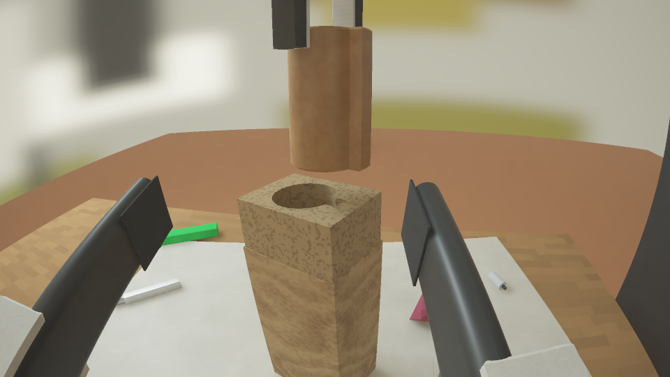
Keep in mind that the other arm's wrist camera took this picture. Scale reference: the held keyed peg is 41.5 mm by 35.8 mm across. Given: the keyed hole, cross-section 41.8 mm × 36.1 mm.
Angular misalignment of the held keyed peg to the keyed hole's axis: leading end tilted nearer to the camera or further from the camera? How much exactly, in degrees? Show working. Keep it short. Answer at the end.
If it were straight, the held keyed peg would be seen about 74° from end-on
It's seen about 74° from end-on
Its back end leans 74 - 74 = 0°
So: 0°

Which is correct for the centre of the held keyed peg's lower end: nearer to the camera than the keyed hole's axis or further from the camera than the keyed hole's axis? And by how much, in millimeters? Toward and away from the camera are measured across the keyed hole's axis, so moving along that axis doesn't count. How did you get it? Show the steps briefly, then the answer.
Leading end at [325, 162], keyed hole at [304, 194]
Gap along the axis ≈ 18.6 mm
Pushed straight in, it lands at [327, 196]
Its miss has a component of 2.7 px nearer to the camera
Scale that way ≈ 0.7 px/mm
Offset = 2.7 / 0.7 = 3.9 mm
So: nearer, 3.9 mm

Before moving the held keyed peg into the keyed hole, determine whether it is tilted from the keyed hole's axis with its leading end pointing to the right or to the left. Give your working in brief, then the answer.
Leading end at [325, 162]
50 mm back along its center line: [324, 64]
If it were straight, that would be at [320, 64]
The difference has a component of 4.0 px to the right
At about 2.06 px/mm, that's 4.0 / 2.06 = 1.9 mm
Its back end leans asin(1.9 / 50) = 2° that way, so its leading end points to the left
So: left

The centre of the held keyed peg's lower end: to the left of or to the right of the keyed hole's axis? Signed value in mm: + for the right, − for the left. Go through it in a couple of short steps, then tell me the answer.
Leading end at [325, 162], keyed hole at [304, 194]
Gap along the axis ≈ 18.6 mm
Pushed straight in, it lands at [327, 196]
Its miss has a component of 22.6 px to the right
Scale that way ≈ 1.84 px/mm
Offset = 22.6 / 1.84 = 12.3 mm
So: 12.3
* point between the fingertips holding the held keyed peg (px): [322, 50]
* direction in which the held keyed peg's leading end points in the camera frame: [0.00, 0.94, 0.35]
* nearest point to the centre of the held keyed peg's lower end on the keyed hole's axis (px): [301, 162]
